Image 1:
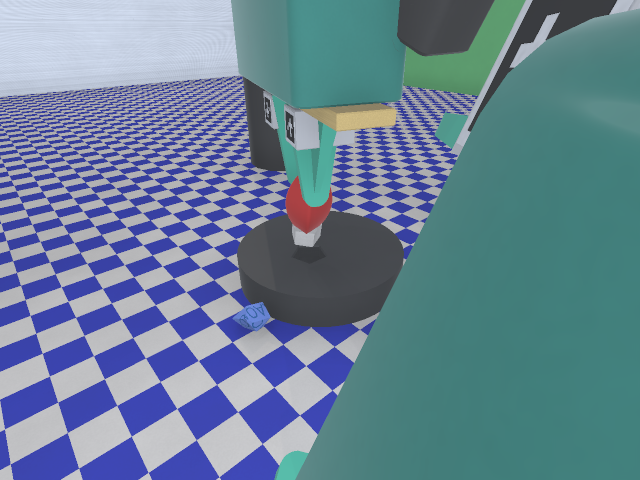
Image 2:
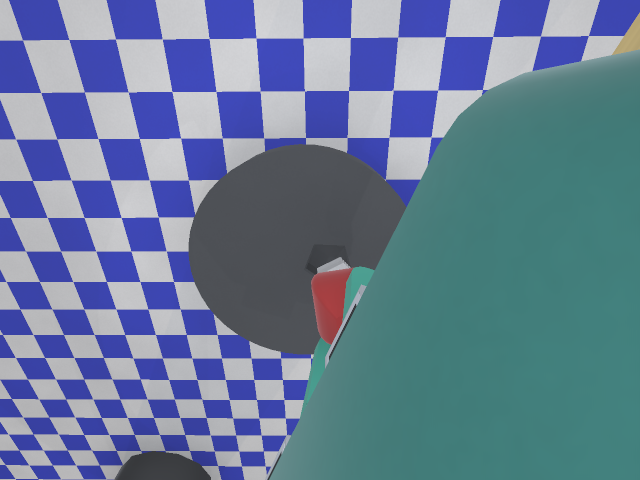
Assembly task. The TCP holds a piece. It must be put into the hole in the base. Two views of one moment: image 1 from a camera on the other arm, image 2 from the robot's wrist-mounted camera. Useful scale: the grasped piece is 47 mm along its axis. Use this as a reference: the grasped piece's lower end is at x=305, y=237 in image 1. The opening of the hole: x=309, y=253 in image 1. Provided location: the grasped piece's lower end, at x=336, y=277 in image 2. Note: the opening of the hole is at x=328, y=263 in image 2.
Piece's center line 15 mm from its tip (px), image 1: x=307, y=219
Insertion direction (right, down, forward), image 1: [0.00, 0.87, 0.49]
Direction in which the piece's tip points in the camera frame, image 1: [-0.11, 0.74, 0.67]
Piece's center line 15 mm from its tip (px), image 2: x=340, y=289
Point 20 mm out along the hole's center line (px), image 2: x=329, y=287
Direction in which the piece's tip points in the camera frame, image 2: [-0.06, -0.17, 0.98]
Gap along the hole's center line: 12.6 mm
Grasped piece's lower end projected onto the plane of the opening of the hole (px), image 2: x=334, y=263
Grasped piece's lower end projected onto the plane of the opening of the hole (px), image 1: x=305, y=255
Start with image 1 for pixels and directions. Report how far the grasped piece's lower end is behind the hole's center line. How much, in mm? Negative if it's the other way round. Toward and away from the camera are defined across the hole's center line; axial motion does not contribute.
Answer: -2.1
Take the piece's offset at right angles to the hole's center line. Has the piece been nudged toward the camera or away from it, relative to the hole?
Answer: Toward it
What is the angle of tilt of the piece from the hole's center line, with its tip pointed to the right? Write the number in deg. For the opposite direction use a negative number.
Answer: -6
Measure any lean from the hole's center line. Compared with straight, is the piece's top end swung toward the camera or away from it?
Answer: The top end is swung toward the camera.
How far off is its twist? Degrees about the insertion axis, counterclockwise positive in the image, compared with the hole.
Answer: +28
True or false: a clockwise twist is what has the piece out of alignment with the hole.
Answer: False
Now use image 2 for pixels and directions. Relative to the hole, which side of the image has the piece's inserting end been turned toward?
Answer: Left
